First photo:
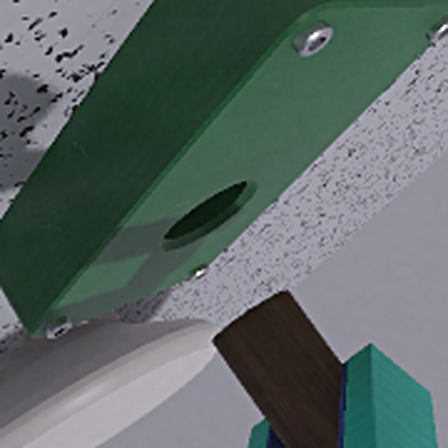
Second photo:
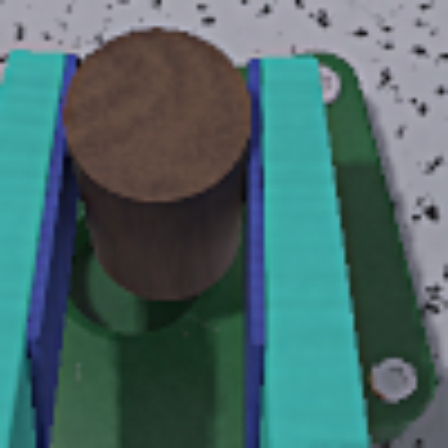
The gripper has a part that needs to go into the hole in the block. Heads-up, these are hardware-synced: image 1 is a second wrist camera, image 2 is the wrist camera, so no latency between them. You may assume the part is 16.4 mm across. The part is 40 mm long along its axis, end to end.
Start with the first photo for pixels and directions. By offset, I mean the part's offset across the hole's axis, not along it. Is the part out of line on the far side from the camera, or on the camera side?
On the far side from the camera, 1.4 mm.

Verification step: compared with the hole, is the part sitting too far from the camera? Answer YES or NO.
YES

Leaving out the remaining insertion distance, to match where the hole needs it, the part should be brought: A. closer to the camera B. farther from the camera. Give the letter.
A

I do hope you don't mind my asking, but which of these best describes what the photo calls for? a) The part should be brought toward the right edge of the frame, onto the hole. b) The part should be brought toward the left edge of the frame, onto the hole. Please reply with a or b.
a
